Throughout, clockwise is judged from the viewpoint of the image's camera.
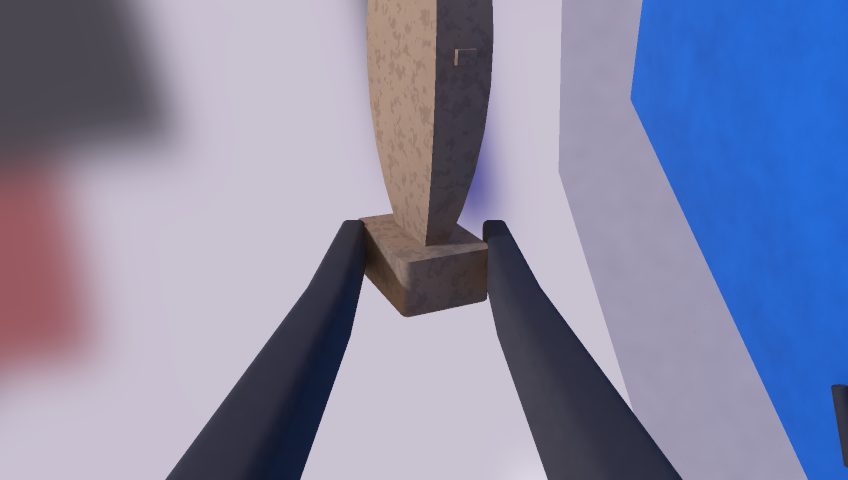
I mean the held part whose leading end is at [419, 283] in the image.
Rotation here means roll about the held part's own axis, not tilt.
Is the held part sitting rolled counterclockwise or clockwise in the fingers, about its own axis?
Counterclockwise
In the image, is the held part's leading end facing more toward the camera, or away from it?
Away
